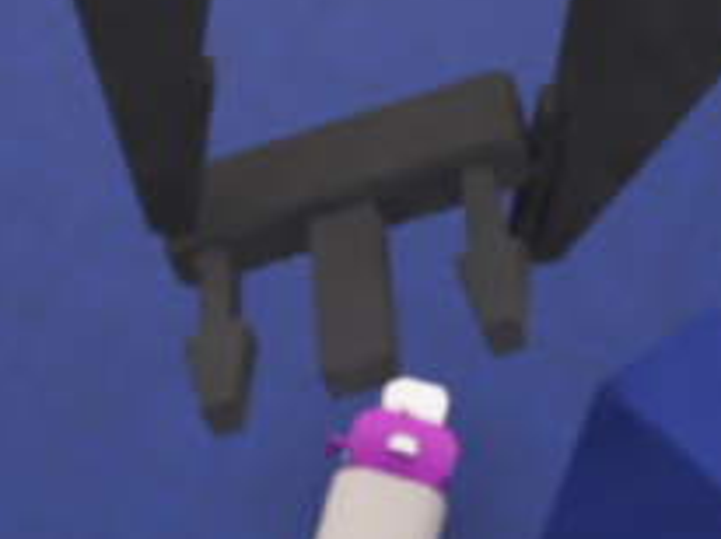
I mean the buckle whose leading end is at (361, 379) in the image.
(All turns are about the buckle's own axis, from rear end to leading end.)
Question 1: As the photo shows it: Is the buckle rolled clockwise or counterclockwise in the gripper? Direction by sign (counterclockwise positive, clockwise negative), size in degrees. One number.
27.6
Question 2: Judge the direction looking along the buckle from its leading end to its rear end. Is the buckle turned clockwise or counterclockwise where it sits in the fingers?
Counterclockwise
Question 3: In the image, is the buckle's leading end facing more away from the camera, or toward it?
Toward
